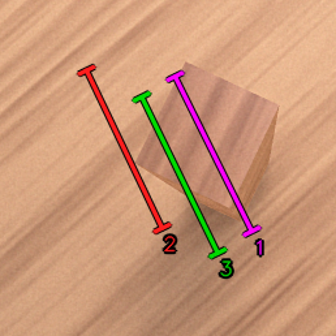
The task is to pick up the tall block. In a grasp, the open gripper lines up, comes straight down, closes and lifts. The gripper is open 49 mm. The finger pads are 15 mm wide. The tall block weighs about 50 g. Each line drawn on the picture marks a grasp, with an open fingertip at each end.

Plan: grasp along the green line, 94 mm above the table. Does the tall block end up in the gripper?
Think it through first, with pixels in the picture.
Open fingertips: (141, 96) and (217, 253)
Way in: clear.
The fingers overlap it by 31 mm from their tips.
They meet a corner or a slope.
That's too steep for friction to hold.
Answer: No.
